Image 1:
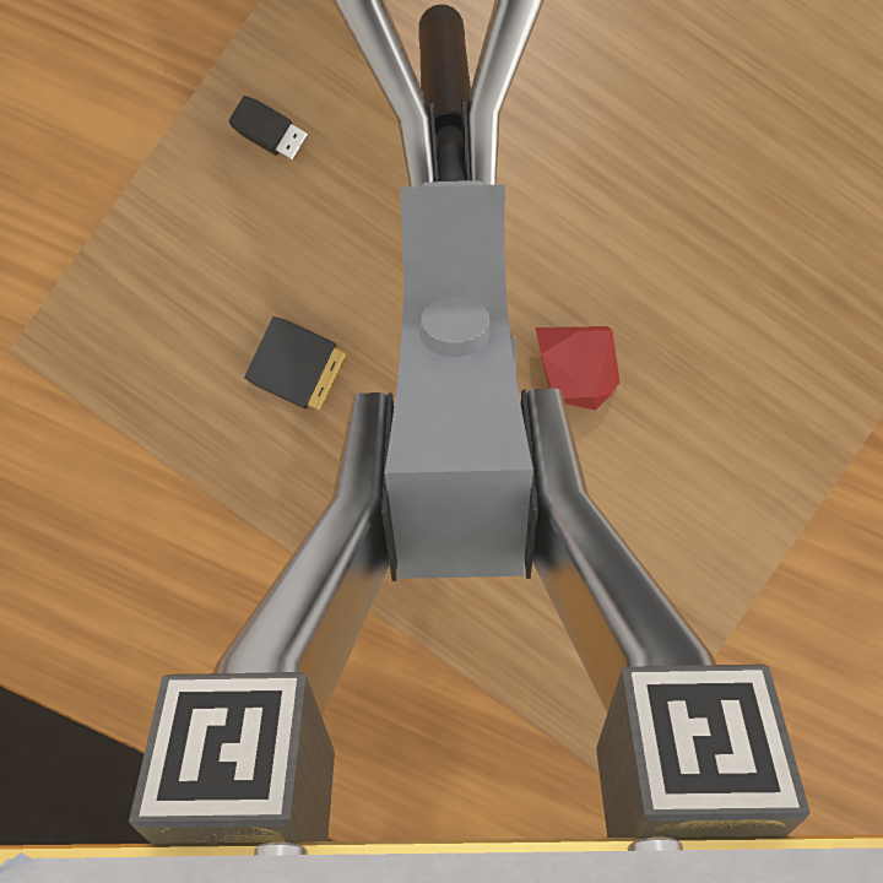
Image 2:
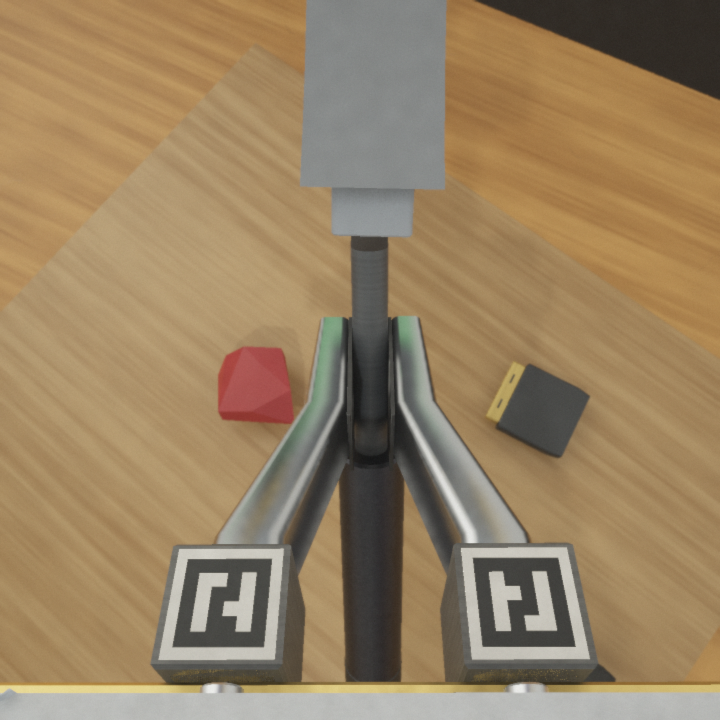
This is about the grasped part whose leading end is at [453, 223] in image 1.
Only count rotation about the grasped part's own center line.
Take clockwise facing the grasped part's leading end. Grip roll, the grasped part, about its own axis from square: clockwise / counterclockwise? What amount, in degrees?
0°
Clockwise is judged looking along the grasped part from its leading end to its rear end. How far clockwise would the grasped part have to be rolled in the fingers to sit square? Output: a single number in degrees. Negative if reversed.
0
